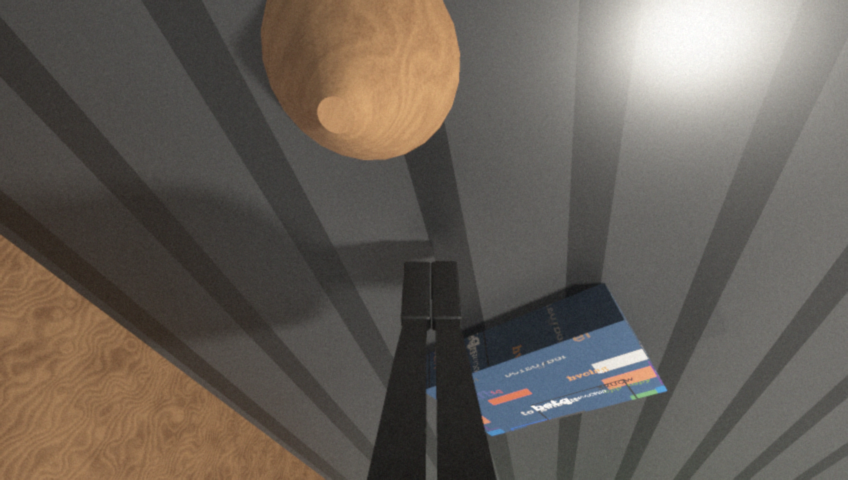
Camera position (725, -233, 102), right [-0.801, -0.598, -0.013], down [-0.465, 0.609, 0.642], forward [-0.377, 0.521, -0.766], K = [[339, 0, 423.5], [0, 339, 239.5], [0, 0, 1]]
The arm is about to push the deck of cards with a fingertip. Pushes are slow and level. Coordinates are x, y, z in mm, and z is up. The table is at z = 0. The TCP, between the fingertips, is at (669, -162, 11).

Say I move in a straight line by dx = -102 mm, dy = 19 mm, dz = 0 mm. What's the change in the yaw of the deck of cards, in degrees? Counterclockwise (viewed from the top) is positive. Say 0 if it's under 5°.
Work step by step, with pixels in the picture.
The push goes from (430, 268) to (564, 373).
In the picture, it goes mostly right.
The center of mass is at (538, 372).
The push's line passes above the center of mass.
Pushing right, above the center of mass, turns it clockwise.
Answer: -34
